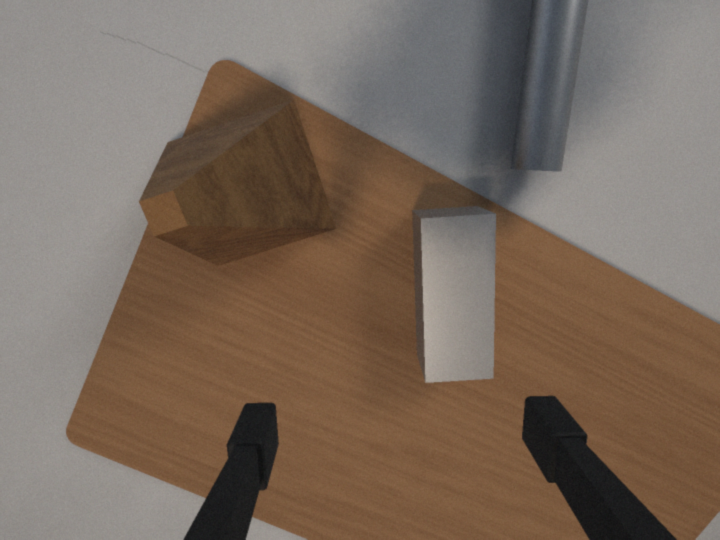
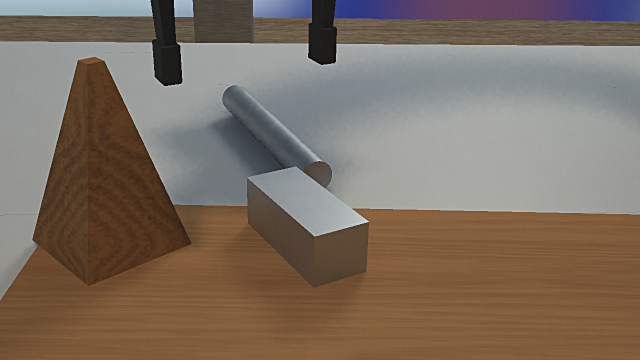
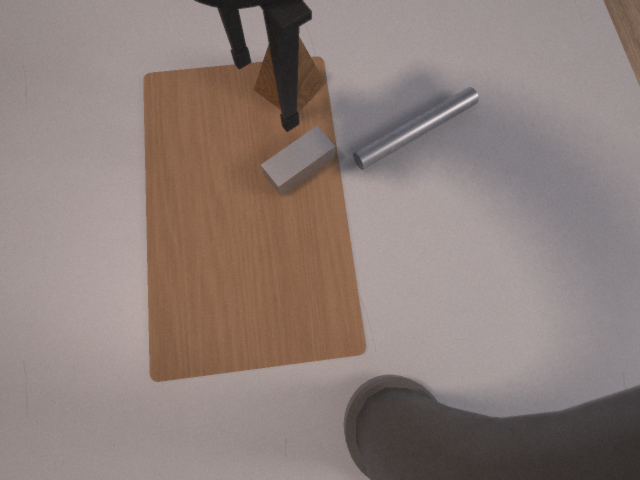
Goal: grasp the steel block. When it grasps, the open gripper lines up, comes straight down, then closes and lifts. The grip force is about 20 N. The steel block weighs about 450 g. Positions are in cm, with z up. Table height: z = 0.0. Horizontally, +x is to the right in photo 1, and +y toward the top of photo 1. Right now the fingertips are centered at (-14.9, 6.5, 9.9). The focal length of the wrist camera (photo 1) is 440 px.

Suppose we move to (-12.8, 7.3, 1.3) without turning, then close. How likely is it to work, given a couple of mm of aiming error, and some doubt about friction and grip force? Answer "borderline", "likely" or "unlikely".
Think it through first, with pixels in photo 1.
Open fingertips: (357, 292) and (499, 289)
Their height above the table: 1.3 cm
Way in: clear.
The fingers overlap it by 1.4 cm from their tips.
Width at the pads: 2.9 cm
Once gripped, the pads press on it head-on.
Weight: about 450 g
Center of mass: (451, 292), 0.1 cm horizontally from the middle of where it's gripped
The pads can hold that.
Answer: likely
